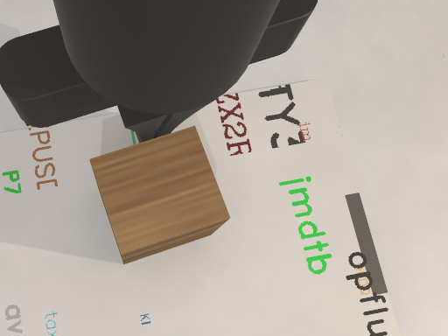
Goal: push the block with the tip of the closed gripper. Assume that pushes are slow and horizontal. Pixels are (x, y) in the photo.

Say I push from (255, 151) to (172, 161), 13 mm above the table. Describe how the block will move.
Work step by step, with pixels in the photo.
In the photo, it goes mostly left.
The center of mass is at (156, 201). Projected to the push's height, it's at (154, 206).
The push's line passes above the center of mass.
Pushing left, above the center of mass, turns it counterclockwise.
Answer: It slides, and turns counterclockwise by about 15° (seen from above).
